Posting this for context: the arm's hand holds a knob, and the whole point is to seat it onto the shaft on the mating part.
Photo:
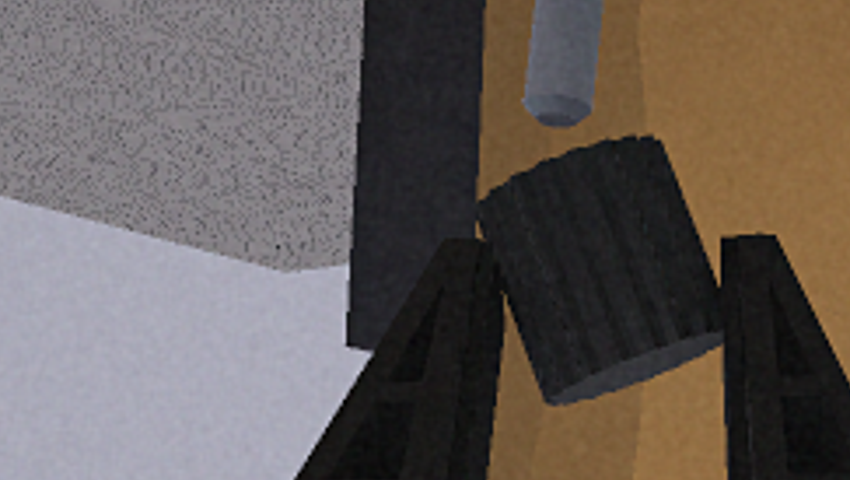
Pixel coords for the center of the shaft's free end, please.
(556, 120)
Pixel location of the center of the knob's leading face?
(568, 178)
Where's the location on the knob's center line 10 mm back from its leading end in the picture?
(610, 288)
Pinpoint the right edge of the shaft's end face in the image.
(576, 123)
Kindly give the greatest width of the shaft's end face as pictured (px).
41
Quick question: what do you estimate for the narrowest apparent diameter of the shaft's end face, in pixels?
14
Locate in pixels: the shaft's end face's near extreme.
(556, 113)
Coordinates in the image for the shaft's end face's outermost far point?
(555, 127)
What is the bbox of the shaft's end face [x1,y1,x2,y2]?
[535, 113, 576, 128]
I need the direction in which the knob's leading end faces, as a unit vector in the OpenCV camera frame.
[-0.36, -0.92, 0.15]
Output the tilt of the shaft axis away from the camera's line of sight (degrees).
69
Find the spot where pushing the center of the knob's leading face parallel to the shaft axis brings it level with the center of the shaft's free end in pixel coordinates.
(574, 122)
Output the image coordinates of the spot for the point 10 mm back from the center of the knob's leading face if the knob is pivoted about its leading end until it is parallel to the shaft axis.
(555, 293)
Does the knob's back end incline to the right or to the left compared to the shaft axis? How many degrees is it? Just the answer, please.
26° right
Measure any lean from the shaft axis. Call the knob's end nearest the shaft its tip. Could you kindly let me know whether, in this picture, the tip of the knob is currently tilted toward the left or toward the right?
The tip is tilted toward the left.
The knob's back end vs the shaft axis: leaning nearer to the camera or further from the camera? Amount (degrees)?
3° further
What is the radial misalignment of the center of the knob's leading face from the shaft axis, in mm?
2
